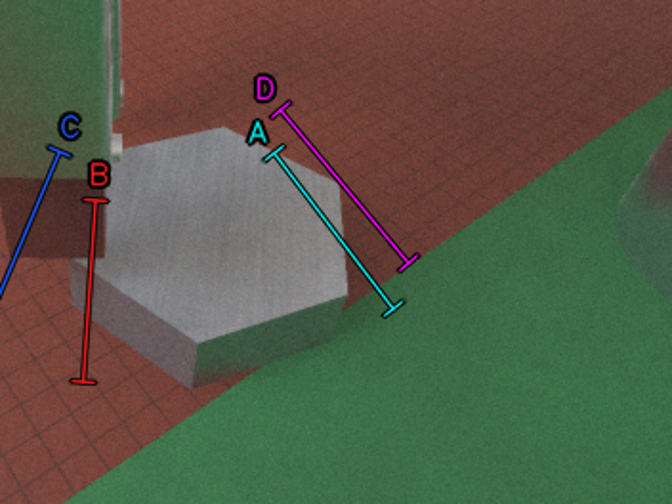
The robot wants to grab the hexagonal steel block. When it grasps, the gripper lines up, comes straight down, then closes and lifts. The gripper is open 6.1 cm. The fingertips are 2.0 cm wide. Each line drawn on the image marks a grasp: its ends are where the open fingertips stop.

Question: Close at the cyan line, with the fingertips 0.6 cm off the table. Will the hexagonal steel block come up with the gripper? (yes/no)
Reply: no
